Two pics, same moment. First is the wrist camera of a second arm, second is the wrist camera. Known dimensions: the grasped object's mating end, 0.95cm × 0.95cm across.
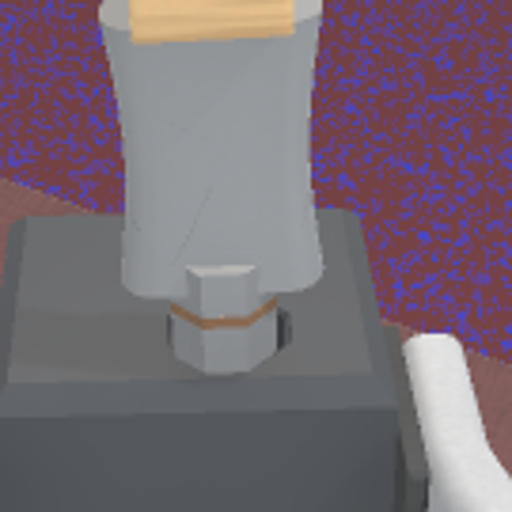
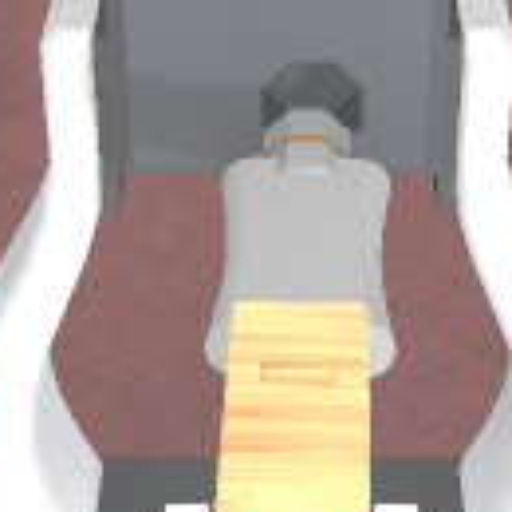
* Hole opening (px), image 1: (229, 328)
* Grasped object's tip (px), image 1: (225, 342)
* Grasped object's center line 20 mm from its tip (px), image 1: (217, 159)
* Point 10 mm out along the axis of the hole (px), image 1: (228, 238)
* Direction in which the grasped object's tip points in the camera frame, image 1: [0.05, 0.82, 0.58]
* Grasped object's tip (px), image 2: (307, 143)
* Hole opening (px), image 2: (312, 108)
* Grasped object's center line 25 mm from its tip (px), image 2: (302, 285)
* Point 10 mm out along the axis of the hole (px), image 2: (313, 155)
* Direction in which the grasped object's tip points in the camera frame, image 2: [0.03, -0.56, 0.83]
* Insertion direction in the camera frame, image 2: [0.00, -0.51, 0.86]
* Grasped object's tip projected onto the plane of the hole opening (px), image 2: (307, 137)
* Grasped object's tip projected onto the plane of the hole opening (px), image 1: (225, 352)

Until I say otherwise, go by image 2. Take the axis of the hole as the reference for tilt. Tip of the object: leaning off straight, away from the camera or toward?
Toward

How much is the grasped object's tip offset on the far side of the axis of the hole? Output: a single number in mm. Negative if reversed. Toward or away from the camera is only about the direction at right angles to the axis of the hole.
3.9
